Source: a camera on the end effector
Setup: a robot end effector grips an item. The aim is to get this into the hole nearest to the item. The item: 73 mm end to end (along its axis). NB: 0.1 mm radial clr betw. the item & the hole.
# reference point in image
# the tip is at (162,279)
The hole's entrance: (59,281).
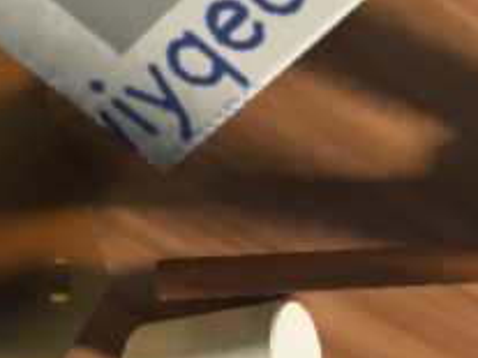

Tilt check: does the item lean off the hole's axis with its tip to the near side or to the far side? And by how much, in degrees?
Near side, 1°

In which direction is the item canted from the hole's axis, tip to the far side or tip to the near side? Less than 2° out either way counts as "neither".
neither

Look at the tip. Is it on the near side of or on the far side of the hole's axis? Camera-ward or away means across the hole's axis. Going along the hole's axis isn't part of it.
Far side

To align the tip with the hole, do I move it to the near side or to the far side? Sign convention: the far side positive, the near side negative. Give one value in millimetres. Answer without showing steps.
-1.8

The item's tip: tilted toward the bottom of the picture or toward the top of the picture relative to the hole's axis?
Down

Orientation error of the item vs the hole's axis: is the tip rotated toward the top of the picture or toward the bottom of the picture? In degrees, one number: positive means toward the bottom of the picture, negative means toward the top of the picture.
+2

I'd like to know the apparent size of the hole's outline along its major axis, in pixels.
44 px

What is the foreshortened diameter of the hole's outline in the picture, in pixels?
23 px

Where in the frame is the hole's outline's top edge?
(60,259)

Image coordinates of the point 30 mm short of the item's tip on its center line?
(393,267)

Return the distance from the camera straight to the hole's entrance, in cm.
15.3 cm

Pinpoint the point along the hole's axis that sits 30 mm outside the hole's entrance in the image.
(296,278)

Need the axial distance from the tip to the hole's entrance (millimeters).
12.1 mm

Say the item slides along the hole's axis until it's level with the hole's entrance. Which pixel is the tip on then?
(66,280)
